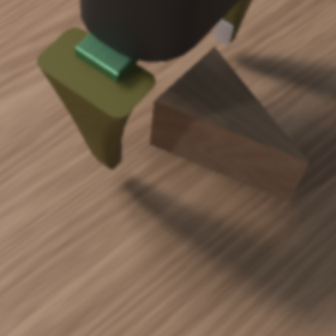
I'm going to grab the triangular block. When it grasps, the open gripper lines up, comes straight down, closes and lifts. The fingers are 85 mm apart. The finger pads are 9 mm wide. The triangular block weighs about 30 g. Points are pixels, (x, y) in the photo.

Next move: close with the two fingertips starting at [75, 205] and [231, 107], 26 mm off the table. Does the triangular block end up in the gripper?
No
